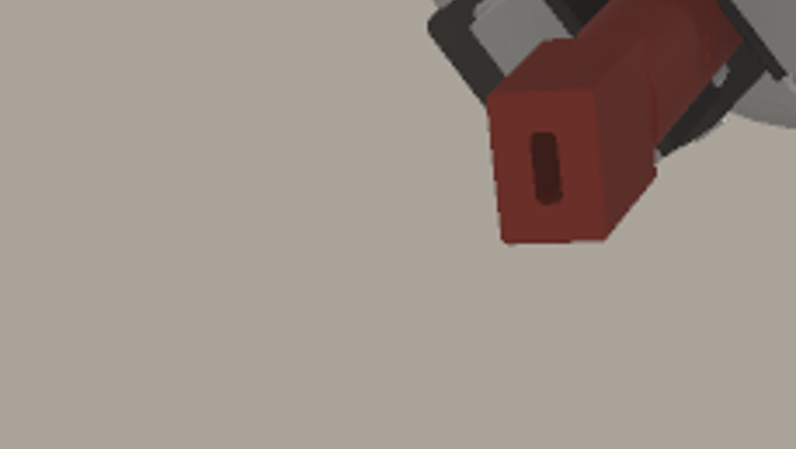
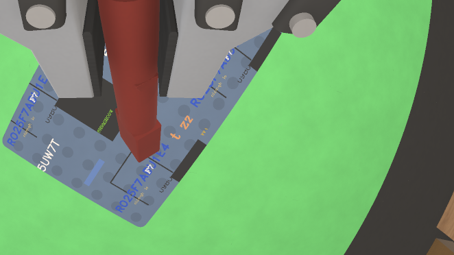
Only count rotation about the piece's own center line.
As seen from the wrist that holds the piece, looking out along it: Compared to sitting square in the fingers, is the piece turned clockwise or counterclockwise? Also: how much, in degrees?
Counterclockwise, 32°
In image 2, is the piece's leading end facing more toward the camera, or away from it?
Away
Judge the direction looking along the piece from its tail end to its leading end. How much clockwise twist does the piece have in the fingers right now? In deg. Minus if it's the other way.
-32
